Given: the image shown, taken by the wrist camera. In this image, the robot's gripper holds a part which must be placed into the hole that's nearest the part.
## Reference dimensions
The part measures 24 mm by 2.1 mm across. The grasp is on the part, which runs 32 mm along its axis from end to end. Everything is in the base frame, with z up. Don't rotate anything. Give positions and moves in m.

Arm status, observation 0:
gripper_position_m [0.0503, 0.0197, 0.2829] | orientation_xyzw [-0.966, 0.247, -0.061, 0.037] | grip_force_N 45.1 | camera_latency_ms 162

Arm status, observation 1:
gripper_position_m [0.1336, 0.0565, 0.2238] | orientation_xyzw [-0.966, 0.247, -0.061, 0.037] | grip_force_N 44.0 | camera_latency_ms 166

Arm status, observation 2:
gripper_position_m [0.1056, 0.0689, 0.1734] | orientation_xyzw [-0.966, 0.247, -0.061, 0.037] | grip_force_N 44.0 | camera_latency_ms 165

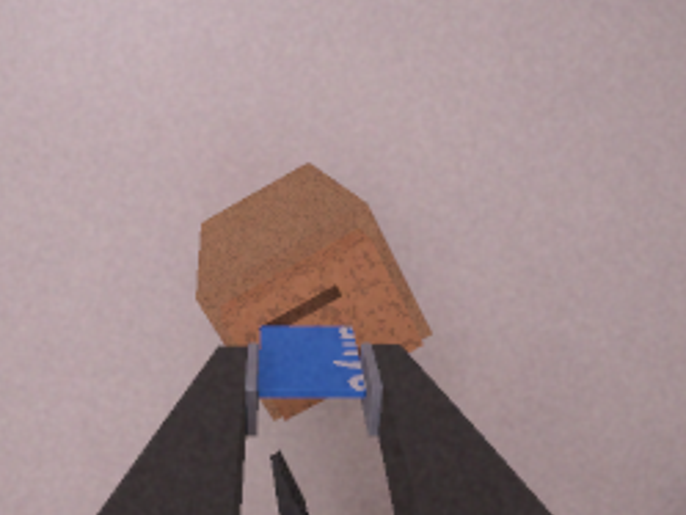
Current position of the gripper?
[0.1056, 0.0689, 0.1734]
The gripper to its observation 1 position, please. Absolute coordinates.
[0.1336, 0.0565, 0.2238]
